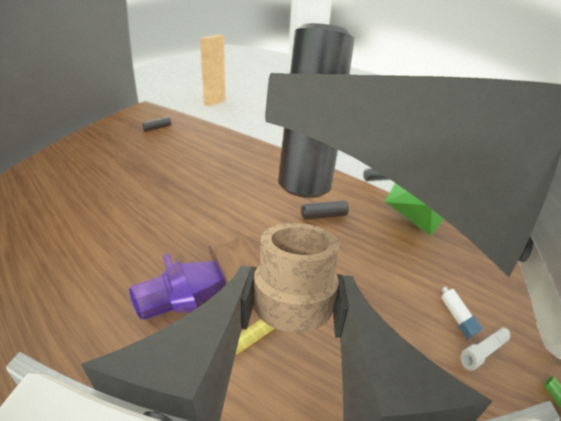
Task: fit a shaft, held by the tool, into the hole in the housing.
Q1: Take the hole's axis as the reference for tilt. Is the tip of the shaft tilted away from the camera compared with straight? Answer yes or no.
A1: yes
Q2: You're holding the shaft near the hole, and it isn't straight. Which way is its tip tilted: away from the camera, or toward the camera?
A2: away
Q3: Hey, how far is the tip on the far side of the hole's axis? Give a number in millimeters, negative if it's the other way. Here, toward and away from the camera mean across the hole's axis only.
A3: 5.3
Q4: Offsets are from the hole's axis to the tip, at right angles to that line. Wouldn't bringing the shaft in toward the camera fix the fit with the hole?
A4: Yes
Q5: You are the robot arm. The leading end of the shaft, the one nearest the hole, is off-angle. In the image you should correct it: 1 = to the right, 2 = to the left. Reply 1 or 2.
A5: 1
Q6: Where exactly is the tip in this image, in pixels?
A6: (303, 189)
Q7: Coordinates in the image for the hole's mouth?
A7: (300, 239)
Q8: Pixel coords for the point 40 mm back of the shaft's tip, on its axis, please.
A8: (324, 33)
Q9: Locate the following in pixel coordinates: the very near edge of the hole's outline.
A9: (299, 254)
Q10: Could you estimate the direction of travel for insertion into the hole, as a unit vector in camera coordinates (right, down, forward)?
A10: [-0.06, 0.92, 0.38]
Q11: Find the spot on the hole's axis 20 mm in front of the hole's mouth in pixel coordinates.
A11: (307, 165)
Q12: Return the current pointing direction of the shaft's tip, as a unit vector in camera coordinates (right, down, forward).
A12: [-0.10, 0.89, 0.45]
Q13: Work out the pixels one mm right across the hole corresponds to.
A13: 3.8
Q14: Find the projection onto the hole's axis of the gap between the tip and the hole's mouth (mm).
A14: 12.3 mm
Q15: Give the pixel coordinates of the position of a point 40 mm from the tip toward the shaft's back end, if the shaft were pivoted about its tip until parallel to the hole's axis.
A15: (316, 34)
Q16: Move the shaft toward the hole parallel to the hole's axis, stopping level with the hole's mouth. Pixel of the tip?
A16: (299, 231)
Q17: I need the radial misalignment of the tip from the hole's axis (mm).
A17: 5.3 mm
